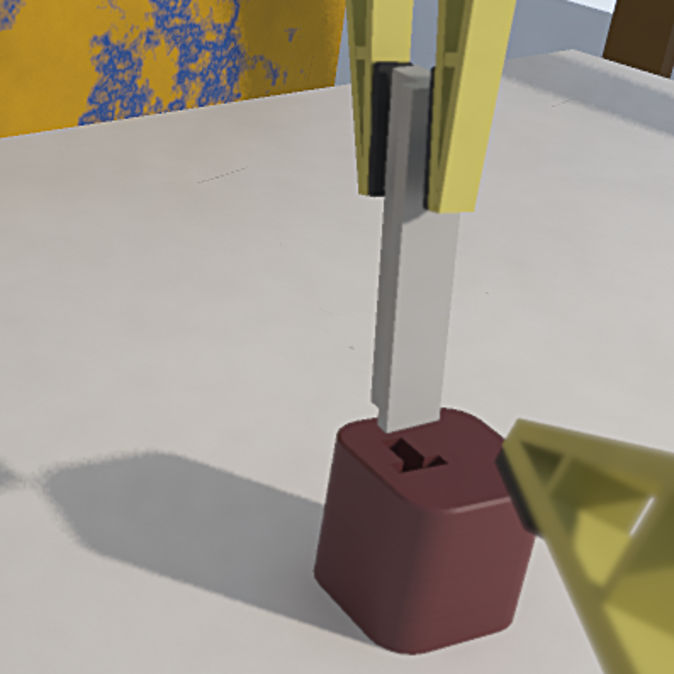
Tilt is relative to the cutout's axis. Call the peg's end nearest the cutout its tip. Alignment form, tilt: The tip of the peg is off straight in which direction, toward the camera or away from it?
The tip is off straight by 2.9° away from the camera.
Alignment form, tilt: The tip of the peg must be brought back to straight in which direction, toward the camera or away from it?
The tip must be brought back 2.9° toward the camera.
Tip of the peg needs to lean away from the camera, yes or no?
No
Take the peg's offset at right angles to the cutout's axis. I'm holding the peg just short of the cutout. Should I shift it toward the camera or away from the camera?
I should shift it away from the camera.
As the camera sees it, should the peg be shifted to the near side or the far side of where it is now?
the far side
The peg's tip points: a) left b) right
b
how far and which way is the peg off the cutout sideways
4 mm left
